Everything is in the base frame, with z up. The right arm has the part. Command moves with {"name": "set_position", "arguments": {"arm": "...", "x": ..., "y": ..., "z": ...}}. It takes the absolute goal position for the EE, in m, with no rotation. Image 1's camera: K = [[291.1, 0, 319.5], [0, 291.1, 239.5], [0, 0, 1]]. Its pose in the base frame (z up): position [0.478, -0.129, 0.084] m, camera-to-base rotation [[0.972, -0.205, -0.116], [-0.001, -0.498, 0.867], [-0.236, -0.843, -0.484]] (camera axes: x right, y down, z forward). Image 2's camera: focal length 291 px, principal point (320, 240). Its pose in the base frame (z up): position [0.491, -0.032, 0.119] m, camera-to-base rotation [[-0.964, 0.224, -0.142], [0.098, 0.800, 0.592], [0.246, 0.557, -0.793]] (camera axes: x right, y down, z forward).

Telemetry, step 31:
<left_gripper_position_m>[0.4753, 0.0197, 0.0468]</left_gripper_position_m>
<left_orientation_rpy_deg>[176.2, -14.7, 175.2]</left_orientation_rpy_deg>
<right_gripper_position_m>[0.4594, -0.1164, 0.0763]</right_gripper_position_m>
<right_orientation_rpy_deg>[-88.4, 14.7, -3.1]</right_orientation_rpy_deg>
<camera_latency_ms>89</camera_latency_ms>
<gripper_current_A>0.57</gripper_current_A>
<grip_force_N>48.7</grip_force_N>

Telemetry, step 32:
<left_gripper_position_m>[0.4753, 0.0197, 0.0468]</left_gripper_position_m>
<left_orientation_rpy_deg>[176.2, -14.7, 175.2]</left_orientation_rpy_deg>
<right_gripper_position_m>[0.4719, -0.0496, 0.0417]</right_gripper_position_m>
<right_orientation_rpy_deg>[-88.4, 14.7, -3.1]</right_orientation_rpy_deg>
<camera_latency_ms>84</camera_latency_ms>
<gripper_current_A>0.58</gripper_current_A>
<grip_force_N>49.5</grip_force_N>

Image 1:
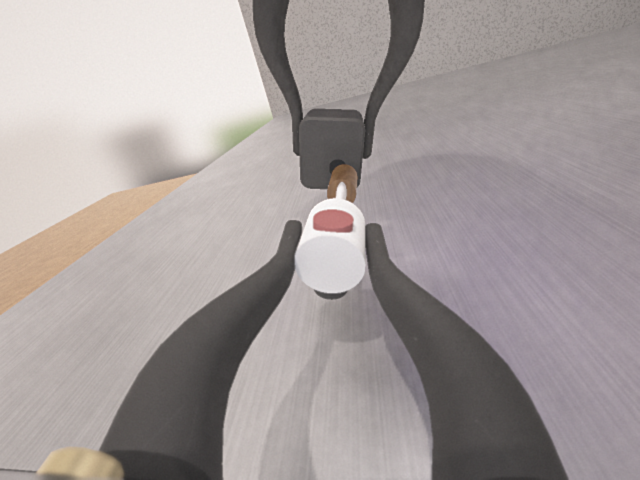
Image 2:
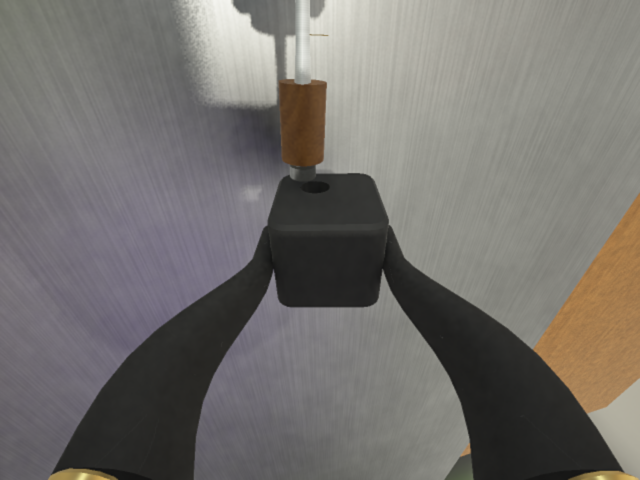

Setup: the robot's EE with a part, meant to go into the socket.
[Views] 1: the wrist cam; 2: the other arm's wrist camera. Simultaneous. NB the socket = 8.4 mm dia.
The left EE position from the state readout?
[0.4753, 0.0197, 0.0468]
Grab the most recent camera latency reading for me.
84 ms
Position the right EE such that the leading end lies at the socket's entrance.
{"name": "set_position", "arguments": {"arm": "right", "x": 0.4691, "y": -0.0469, "z": 0.0443}}
